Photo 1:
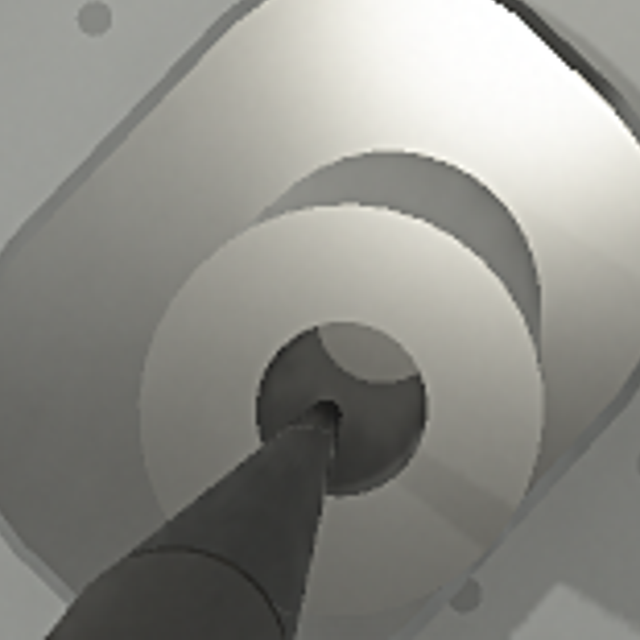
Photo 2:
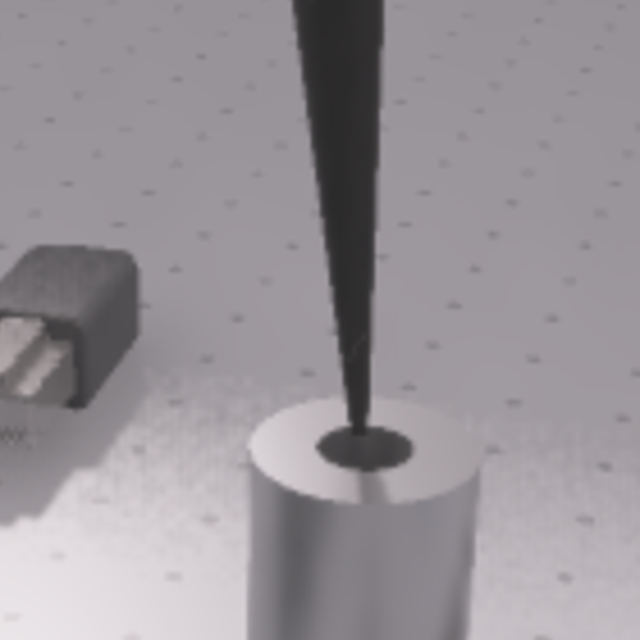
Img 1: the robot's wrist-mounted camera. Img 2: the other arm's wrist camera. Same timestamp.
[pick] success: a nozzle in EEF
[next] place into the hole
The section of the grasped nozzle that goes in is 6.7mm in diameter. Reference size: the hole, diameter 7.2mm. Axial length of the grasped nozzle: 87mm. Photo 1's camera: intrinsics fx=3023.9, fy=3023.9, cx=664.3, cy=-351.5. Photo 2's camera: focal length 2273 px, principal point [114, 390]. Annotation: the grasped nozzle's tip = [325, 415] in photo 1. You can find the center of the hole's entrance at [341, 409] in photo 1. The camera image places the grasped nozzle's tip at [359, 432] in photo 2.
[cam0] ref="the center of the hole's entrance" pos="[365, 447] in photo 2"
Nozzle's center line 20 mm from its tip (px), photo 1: [255, 530]
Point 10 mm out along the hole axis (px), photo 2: [370, 324]
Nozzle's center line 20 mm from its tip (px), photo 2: [346, 177]
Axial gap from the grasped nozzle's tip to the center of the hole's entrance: 1 mm
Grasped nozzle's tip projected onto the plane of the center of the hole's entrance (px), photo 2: [358, 445]
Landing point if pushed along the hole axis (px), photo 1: [327, 412]
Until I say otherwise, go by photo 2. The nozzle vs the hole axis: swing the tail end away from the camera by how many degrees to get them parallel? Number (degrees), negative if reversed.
0
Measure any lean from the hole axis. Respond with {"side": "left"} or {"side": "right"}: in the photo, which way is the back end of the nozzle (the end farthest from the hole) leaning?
{"side": "left"}
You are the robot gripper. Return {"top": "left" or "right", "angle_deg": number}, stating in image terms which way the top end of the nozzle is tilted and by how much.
{"top": "left", "angle_deg": 5}
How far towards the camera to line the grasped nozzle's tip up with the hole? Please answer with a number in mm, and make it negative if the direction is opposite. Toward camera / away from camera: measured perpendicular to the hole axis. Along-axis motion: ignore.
0
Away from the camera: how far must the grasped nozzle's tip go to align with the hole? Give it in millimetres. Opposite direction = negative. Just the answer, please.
0
